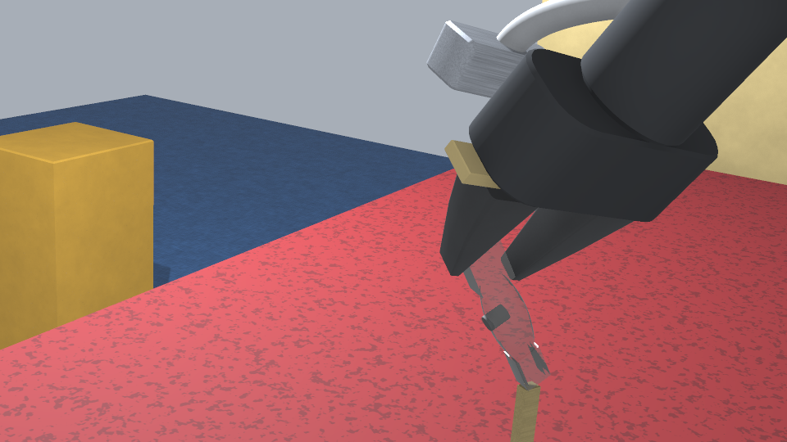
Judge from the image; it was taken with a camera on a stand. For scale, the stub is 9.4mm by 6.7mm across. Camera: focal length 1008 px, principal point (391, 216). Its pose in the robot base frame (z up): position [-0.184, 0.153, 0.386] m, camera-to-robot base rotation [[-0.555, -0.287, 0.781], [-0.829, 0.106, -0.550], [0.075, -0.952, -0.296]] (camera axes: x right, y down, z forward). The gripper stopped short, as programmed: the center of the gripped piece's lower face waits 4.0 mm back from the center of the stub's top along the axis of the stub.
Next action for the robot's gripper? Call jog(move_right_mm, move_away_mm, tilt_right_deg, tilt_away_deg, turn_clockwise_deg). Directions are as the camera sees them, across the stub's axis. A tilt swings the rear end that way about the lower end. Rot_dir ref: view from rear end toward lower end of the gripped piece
jog(-1.6, -1.5, 21, 23, -8)

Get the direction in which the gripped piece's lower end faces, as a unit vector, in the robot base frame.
[0.00, -0.52, -0.86]

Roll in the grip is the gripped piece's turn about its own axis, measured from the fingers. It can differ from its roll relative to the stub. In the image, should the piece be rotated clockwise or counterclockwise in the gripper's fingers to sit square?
counterclockwise

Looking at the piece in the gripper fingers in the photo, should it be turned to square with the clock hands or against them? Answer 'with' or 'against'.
against

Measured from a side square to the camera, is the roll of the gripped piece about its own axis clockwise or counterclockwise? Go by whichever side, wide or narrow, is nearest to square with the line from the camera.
counterclockwise

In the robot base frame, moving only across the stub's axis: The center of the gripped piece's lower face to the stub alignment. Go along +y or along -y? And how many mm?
+y, 2.2 mm

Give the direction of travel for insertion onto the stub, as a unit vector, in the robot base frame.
[0.00, 0.00, -1.00]

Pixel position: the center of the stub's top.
(529, 385)

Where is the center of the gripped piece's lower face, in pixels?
(533, 377)

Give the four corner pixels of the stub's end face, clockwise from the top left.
(517, 384), (531, 381), (540, 386), (526, 390)

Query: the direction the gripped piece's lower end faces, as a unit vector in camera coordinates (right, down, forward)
[0.36, 0.76, 0.54]

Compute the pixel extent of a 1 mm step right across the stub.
2.1

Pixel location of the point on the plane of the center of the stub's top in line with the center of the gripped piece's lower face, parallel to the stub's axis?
(532, 384)

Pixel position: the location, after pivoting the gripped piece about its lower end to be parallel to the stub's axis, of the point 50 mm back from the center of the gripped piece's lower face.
(545, 283)

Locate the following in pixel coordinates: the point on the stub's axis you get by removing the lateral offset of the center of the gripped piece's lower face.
(530, 378)
